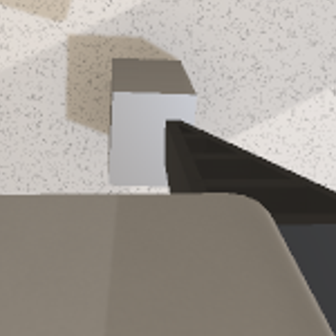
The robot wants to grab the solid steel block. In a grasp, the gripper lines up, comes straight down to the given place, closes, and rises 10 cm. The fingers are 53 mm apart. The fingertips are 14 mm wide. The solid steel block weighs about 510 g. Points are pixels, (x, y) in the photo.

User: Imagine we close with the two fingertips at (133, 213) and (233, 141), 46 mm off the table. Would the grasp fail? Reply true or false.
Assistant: true
